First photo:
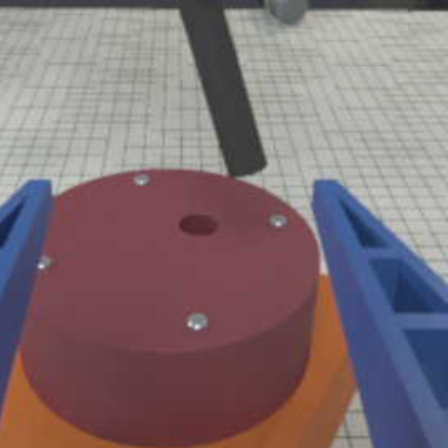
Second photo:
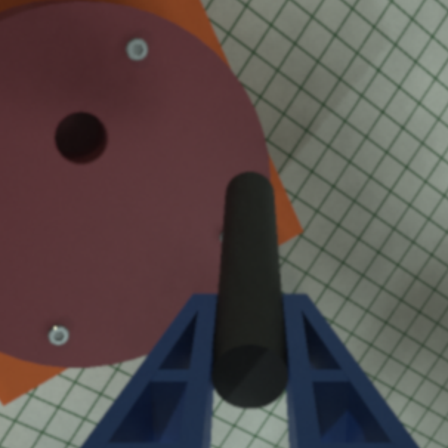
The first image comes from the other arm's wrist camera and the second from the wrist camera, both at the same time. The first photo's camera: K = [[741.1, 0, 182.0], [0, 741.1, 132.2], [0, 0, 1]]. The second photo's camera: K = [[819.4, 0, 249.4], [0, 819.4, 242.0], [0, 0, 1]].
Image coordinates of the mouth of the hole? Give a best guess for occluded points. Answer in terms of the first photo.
(199, 223)

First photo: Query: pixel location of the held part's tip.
(247, 169)

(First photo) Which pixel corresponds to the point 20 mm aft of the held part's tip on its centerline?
(222, 83)

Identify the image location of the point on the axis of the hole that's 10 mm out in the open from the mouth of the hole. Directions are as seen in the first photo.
(199, 191)

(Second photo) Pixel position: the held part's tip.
(249, 194)

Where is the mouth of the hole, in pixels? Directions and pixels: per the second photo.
(81, 138)

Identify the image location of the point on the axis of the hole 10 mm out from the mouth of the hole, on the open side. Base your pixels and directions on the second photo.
(89, 146)

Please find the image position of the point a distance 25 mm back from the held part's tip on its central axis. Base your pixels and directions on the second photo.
(249, 253)

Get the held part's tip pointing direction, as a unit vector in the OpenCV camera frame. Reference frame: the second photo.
[0.00, -0.42, 0.91]

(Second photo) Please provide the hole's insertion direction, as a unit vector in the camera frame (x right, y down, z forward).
[-0.34, -0.29, 0.90]

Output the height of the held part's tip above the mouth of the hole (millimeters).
30.8

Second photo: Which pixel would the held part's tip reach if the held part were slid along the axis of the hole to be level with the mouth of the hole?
(202, 161)

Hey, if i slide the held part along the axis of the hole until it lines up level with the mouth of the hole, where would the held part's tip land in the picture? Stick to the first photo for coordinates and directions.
(241, 282)

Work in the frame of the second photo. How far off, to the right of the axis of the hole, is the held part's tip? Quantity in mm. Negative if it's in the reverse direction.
25.5

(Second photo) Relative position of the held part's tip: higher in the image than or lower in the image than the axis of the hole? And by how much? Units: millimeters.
6.7 mm lower

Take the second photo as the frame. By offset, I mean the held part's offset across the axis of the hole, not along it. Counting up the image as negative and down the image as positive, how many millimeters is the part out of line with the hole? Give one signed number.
+6.7 mm

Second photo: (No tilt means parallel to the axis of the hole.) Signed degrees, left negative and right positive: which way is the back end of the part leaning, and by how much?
-20°

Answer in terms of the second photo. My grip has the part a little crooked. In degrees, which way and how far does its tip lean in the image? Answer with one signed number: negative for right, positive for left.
-20°

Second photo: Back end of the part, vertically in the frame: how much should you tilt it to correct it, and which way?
7°, up

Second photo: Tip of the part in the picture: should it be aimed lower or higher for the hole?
lower

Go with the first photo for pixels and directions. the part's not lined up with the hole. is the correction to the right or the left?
to the left

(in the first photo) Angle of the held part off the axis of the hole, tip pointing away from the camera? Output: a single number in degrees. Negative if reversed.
-11

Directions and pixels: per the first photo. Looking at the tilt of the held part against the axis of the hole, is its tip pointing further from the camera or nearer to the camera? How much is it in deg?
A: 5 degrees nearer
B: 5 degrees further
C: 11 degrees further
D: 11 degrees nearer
D
